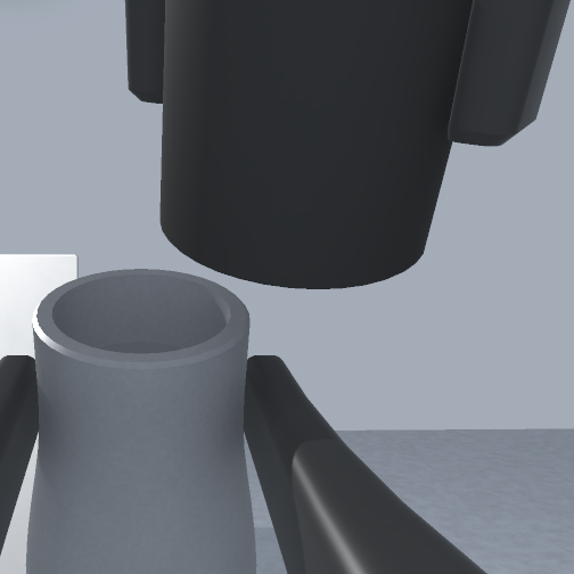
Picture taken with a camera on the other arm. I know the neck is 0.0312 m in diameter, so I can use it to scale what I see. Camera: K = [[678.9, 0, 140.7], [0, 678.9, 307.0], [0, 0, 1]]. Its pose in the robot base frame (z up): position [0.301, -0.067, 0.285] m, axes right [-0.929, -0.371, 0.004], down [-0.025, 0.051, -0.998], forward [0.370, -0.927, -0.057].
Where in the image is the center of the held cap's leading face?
(288, 224)

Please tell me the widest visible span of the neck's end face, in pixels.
209

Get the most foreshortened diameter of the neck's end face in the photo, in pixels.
93

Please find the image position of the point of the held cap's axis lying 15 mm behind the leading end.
(303, 114)

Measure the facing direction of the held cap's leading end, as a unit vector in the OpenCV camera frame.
[-0.01, 0.84, 0.54]

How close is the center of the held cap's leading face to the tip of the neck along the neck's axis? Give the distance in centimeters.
1.3 cm

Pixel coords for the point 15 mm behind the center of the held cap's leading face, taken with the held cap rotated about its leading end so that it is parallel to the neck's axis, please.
(300, 110)

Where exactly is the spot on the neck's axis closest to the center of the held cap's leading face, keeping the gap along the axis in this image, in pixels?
(141, 224)

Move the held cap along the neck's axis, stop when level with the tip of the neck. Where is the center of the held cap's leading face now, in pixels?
(280, 309)

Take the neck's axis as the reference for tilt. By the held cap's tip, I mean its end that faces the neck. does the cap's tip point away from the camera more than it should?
yes

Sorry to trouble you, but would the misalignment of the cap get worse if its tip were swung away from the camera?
Yes

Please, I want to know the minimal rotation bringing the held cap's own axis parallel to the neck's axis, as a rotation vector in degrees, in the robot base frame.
[6, 3, 0]

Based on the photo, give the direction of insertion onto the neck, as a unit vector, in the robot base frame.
[0.14, -0.36, -0.92]

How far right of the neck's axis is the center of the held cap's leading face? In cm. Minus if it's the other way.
2.0

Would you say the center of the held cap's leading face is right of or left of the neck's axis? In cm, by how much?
2.0 cm right

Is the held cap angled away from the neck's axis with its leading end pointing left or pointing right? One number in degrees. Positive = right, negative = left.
-1

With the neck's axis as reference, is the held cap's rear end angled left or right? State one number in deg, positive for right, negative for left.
1

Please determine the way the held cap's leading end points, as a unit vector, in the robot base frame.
[0.19, -0.45, -0.87]

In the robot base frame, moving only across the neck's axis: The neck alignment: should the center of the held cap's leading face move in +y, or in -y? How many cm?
0.7 cm +y

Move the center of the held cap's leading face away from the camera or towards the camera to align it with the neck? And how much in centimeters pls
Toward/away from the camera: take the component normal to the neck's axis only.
0.2 cm towards

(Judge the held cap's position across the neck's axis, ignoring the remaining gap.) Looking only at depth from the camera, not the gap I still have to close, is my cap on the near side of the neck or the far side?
It's on the far side.
